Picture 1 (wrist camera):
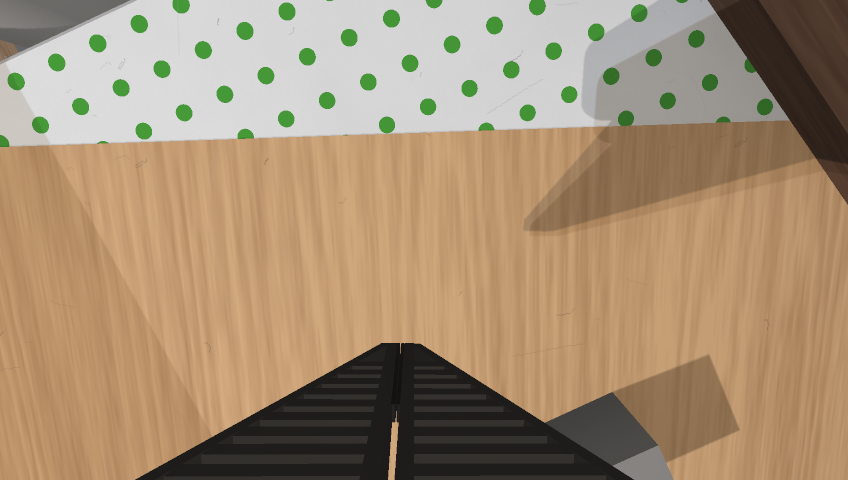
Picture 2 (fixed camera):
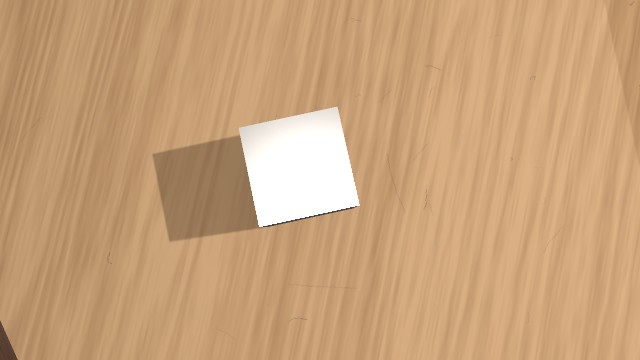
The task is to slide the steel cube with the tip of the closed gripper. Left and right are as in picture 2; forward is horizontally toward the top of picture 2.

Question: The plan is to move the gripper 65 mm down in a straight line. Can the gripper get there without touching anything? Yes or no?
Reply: No
